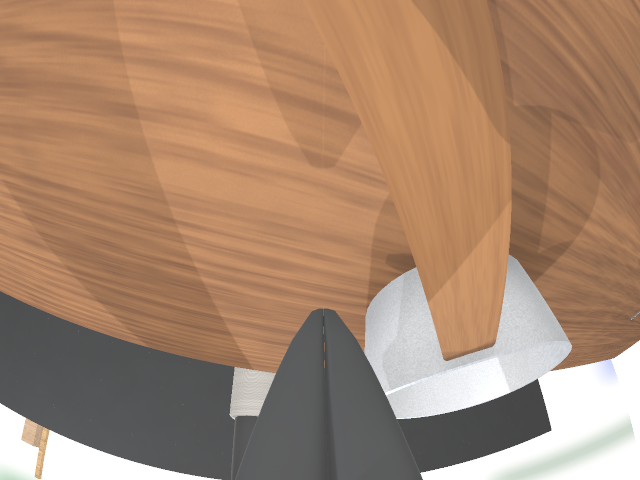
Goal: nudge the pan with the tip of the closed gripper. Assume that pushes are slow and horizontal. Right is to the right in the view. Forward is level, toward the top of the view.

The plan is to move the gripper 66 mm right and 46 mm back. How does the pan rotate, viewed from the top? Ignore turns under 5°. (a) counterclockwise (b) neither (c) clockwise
b

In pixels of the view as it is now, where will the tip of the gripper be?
[443, 348]
